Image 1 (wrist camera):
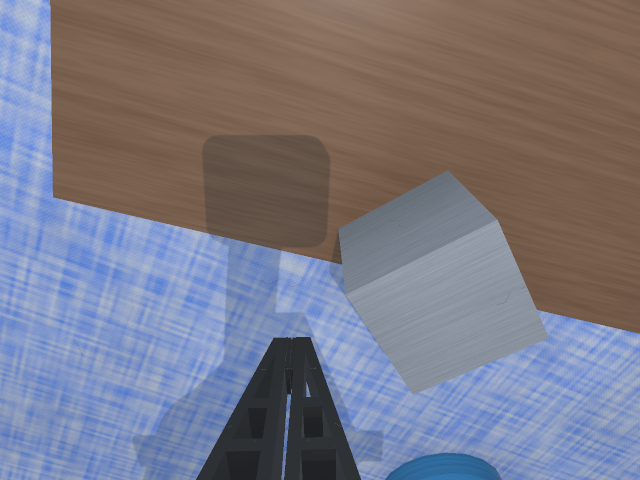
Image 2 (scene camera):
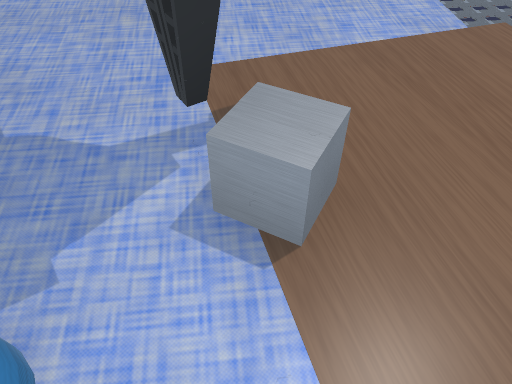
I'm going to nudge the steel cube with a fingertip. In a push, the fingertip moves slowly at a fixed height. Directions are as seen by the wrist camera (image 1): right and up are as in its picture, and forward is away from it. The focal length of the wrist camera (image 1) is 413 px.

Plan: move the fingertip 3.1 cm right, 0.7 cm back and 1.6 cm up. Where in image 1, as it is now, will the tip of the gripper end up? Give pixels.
[392, 304]

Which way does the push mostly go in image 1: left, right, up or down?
right

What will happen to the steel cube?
It slides, and turns clockwise by about 15° (seen from above).

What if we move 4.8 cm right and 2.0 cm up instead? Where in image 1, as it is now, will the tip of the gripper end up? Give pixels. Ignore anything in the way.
[440, 287]

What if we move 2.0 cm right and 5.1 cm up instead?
[353, 194]
